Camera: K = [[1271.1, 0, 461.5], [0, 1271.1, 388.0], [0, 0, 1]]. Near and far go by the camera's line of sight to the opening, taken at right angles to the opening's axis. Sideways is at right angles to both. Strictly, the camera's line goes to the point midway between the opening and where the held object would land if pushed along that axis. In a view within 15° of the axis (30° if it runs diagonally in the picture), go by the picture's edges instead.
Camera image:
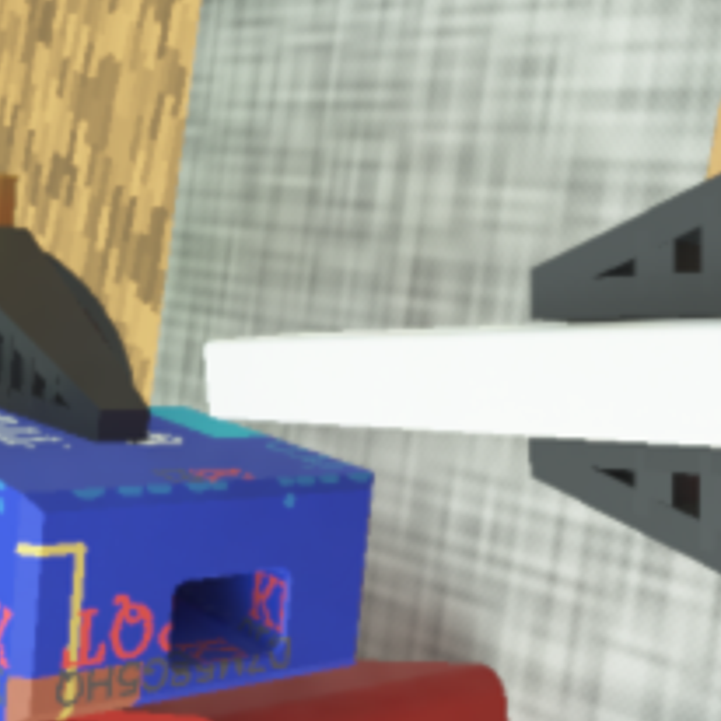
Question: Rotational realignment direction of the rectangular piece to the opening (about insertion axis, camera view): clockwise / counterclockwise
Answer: clockwise
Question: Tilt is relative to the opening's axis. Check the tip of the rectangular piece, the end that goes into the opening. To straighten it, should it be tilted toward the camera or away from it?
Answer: Toward the camera
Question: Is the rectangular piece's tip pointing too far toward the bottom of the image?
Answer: Yes
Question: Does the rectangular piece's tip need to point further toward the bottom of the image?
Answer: No
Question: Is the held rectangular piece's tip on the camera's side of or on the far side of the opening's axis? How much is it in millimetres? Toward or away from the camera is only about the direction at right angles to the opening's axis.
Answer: camera's side, 11 mm
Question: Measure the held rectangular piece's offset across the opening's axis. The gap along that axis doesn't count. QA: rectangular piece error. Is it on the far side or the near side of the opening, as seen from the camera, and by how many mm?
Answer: Near side, 11 mm
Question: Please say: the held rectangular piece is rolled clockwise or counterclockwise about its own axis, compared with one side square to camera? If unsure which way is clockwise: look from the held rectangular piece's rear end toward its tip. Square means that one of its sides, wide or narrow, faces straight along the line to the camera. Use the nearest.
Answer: counterclockwise
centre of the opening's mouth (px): (231, 618)
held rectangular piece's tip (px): (257, 374)
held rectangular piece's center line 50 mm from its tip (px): (578, 376)
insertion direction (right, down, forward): [-0.66, -0.16, 0.73]
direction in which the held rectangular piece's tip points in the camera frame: [-0.65, -0.01, 0.76]
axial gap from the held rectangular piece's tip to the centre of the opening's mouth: 1 mm
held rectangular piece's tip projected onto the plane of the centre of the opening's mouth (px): (252, 372)
